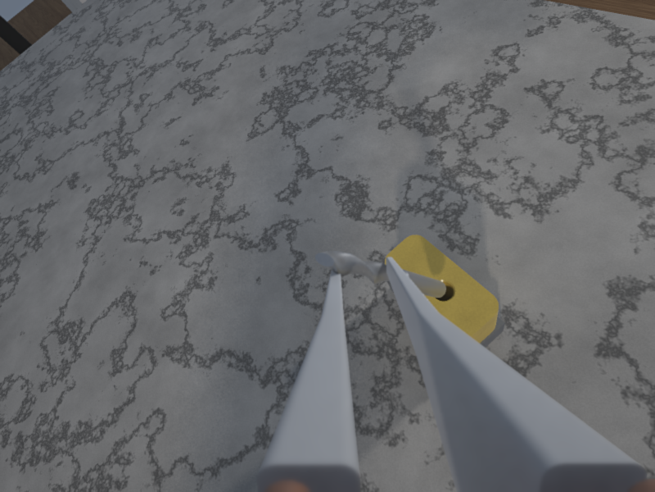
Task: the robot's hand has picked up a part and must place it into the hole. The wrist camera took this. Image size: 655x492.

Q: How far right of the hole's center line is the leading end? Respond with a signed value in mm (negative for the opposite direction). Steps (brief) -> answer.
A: Leading end at (438, 289), hole at (443, 290)
Gap along the axis ≈ 9.0 mm
Pushed straight in, it lands at (439, 295)
Its miss has a component of 4.1 px left
Scale that way ≈ 1.84 px/mm
Offset = 4.1 / 1.84 = 2.2 mm
Final answer: -2.2
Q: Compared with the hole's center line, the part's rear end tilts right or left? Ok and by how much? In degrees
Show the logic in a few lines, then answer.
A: Leading end at (438, 289)
50 mm back along its center line: (392, 277)
If it were straight, that would be at (429, 247)
The difference has a component of 42.2 px left
At about 2.32 px/mm, that's 42.2 / 2.32 = 18.2 mm
Its rear end leans asin(18.2 / 50) = 21° that way, so its leading end points right
Final answer: Left, 21°
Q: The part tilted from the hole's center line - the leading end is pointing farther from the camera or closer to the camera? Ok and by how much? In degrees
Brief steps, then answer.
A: Leading end at (438, 289)
50 mm back along its center line: (392, 277)
If it were straight, that would be at (429, 247)
The difference has a component of 18.5 px closer to the camera
At about 2.06 px/mm, that's 18.5 / 2.06 = 9.0 mm
Its rear end leans asin(9.0 / 50) = 10° that way, so its leading end points farther from the camera
Final answer: Farther, 10°
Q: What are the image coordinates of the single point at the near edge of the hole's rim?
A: (445, 300)
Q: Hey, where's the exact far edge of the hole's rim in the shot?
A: (441, 281)
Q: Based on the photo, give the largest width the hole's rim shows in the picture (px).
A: 22 px
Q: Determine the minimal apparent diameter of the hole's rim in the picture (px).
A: 19 px
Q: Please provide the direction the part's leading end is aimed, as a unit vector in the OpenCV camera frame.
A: [0.63, 0.19, 0.75]
